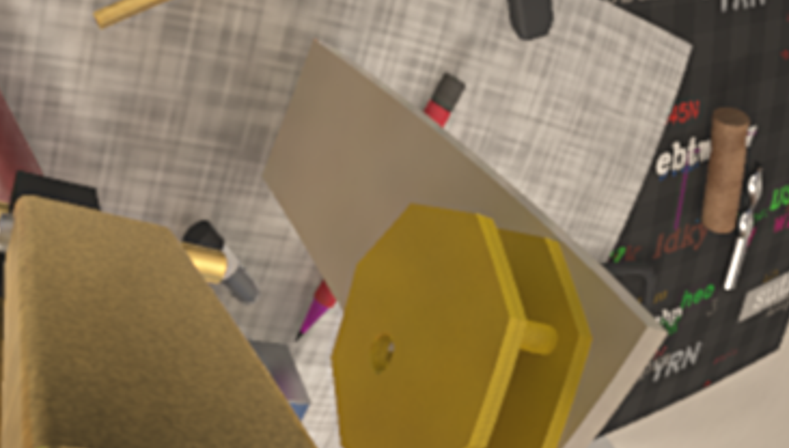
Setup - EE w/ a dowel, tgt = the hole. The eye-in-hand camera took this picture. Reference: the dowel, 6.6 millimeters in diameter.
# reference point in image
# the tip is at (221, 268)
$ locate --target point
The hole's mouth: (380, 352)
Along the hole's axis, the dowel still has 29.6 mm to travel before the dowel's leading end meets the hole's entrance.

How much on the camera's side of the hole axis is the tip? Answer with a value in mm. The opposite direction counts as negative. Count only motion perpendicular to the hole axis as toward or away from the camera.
-18.8

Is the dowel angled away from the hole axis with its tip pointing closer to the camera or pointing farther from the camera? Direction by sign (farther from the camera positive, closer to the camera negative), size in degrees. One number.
0

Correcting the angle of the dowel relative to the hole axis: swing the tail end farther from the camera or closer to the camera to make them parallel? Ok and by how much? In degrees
0°

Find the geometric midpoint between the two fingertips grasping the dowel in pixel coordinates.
(45, 222)

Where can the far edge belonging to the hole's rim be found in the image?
(371, 350)

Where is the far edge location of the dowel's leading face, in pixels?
(216, 267)

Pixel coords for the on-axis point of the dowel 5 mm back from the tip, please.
(198, 263)

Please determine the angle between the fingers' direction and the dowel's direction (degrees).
90

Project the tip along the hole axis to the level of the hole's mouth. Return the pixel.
(343, 295)

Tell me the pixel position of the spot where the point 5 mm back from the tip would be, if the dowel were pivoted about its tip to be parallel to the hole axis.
(198, 263)

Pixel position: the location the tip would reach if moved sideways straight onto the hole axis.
(247, 326)
